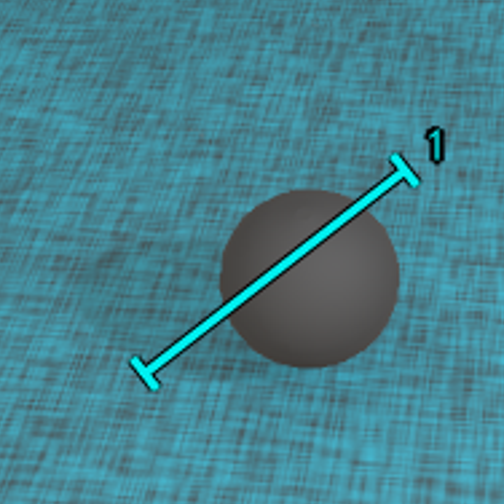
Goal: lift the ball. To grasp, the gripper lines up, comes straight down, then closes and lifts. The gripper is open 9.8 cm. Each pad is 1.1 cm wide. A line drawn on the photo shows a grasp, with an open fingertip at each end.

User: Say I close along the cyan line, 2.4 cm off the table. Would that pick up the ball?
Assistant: Yes.
